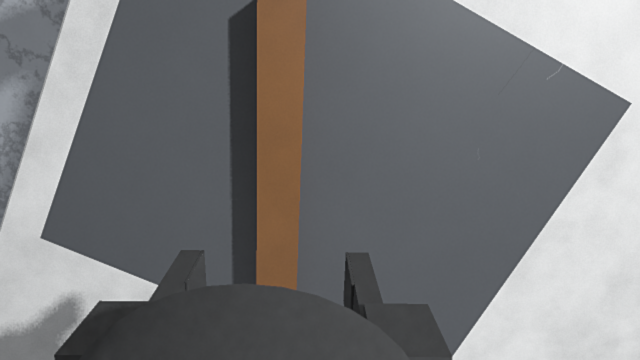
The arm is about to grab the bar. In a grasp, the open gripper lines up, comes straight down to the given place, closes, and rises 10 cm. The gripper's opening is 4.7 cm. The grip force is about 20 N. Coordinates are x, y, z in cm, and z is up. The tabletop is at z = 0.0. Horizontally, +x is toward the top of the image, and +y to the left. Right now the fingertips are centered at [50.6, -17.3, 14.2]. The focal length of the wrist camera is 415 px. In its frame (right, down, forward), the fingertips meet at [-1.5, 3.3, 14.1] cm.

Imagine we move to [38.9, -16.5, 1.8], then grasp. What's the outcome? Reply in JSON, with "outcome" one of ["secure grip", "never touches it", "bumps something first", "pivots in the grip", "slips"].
{"outcome": "secure grip"}
